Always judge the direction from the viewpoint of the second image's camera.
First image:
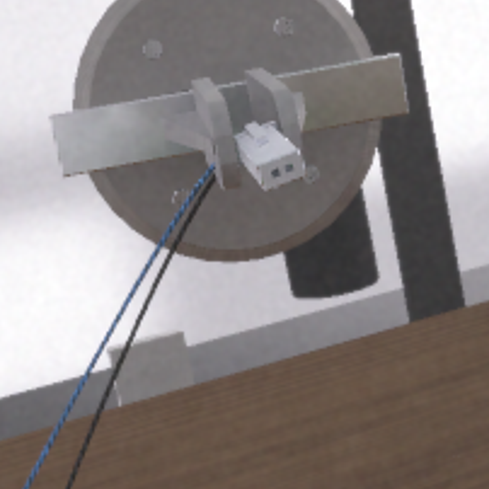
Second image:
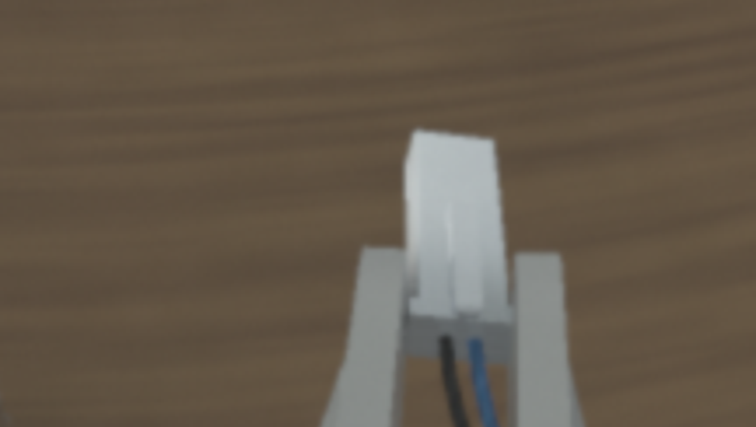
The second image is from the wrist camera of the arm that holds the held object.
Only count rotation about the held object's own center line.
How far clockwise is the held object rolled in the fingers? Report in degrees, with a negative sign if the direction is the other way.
10
